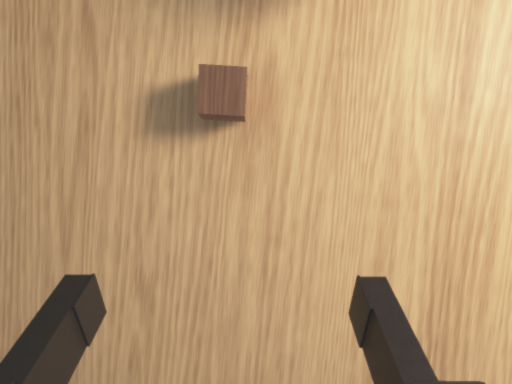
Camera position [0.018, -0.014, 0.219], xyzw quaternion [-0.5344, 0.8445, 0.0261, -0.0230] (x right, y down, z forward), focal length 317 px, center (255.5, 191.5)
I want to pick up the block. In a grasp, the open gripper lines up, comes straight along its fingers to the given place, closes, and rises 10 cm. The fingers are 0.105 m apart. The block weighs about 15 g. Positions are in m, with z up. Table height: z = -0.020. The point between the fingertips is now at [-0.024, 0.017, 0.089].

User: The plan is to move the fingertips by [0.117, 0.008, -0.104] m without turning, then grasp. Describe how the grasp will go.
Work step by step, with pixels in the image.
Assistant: Open fingertips: [84, 98] and [230, 100]
Their height above the table: 0.005 m
Way in: a finger hits the block at [244, 116].
Answer: A finger hits the block on the way in.

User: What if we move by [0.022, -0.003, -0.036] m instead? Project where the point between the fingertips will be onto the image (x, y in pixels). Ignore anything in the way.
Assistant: [218, 228]

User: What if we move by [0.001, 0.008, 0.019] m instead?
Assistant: [201, 320]

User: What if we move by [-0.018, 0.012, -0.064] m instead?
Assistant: [231, 288]
